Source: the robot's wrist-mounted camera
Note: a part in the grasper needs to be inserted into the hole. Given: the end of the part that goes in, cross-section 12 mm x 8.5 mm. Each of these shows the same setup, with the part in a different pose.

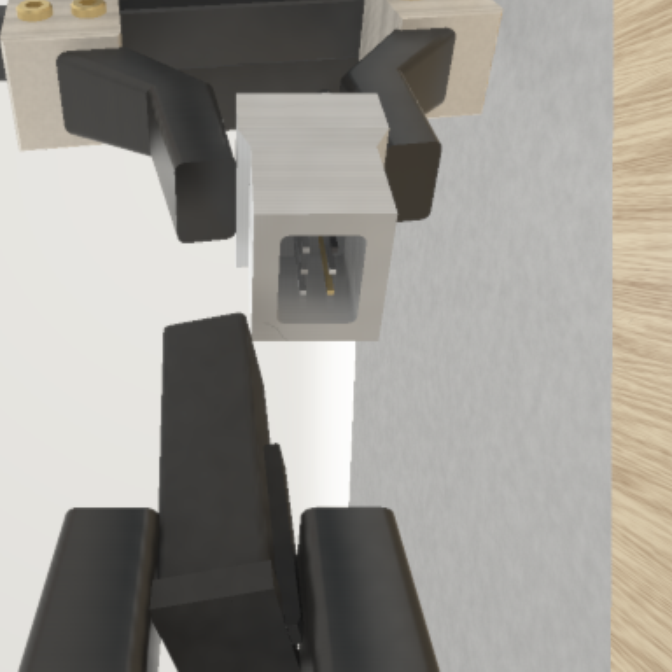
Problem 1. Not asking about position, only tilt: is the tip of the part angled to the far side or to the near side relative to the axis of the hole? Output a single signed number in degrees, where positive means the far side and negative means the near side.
0

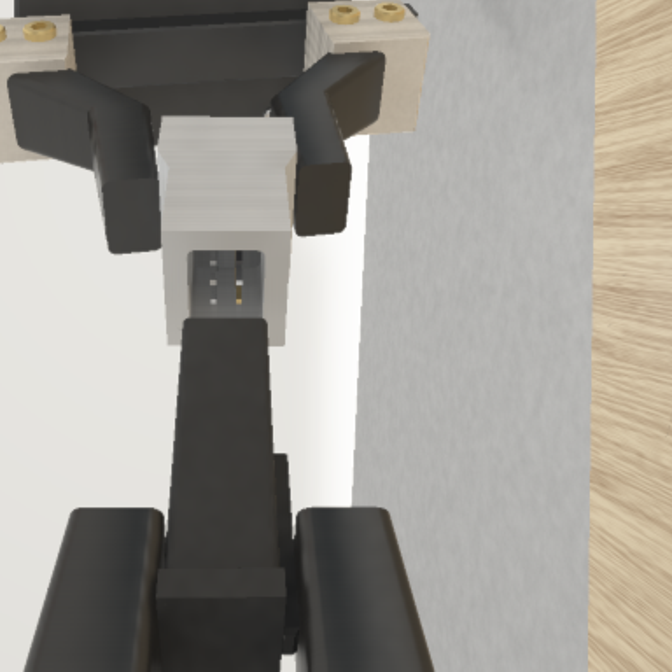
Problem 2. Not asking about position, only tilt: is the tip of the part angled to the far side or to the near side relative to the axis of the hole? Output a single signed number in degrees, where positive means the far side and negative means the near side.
0

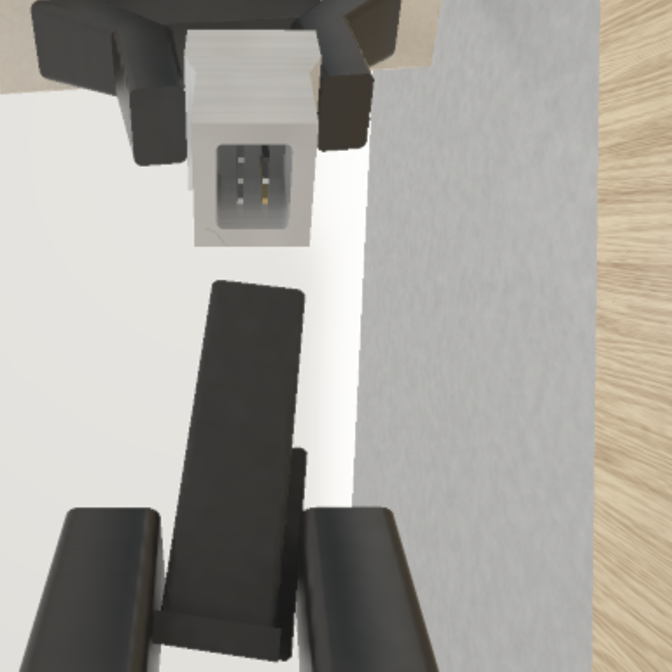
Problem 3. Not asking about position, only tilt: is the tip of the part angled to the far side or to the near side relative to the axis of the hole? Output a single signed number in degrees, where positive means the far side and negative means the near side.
-25

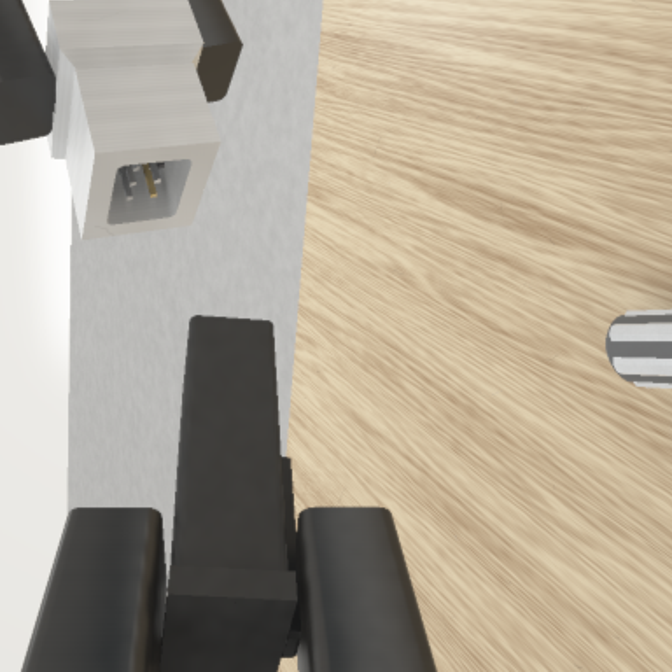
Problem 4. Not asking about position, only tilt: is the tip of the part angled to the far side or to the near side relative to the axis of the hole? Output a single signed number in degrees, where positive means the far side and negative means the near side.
25

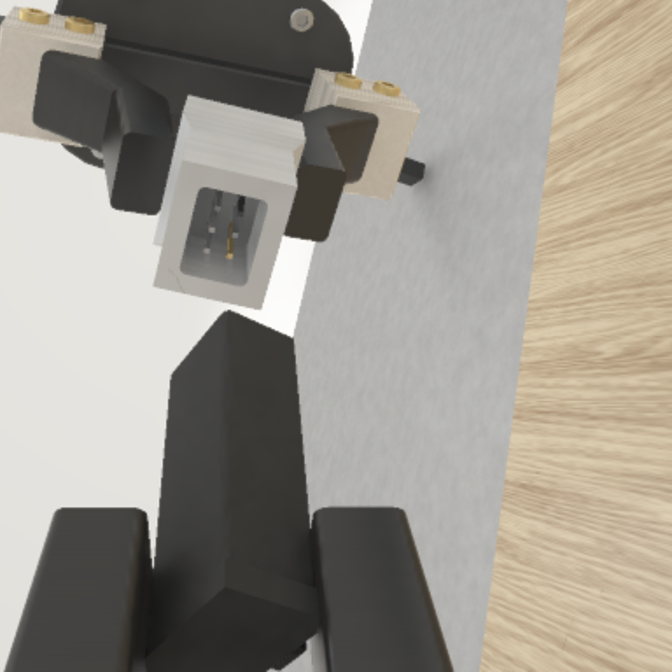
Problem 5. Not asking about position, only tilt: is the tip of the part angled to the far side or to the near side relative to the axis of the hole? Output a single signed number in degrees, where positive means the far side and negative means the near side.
-13

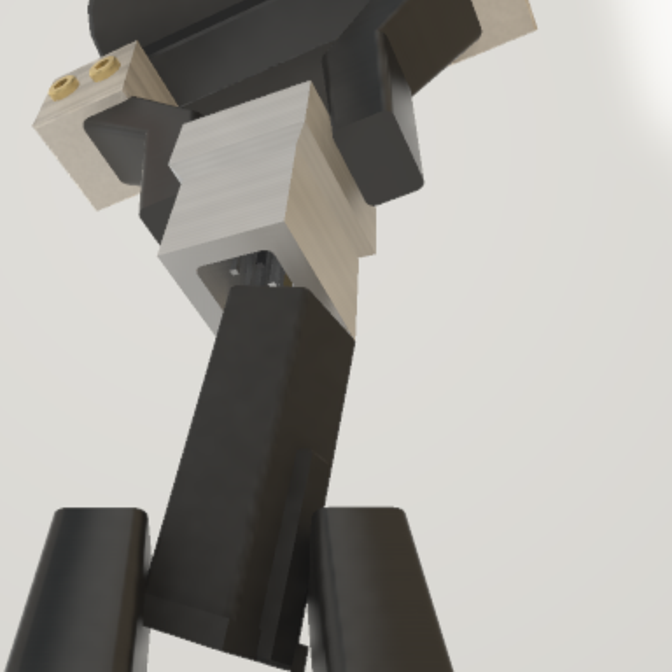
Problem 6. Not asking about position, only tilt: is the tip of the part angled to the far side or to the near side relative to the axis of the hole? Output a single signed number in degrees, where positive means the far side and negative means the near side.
-20

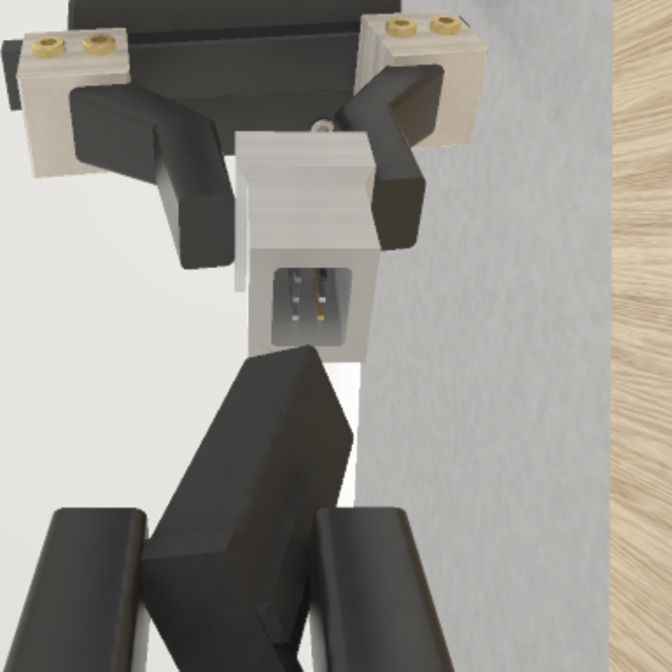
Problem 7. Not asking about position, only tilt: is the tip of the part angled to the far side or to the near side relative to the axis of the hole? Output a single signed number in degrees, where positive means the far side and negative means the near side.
14

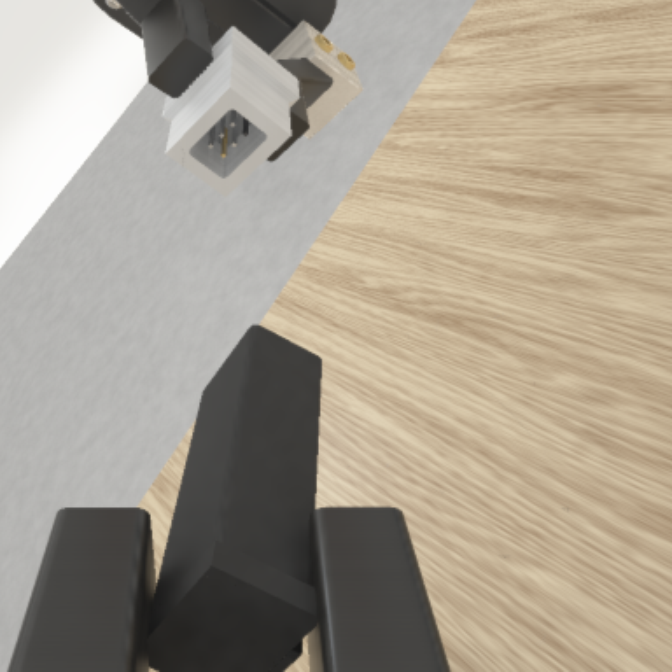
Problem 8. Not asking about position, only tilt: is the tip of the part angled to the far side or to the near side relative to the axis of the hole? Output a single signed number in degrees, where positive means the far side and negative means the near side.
5
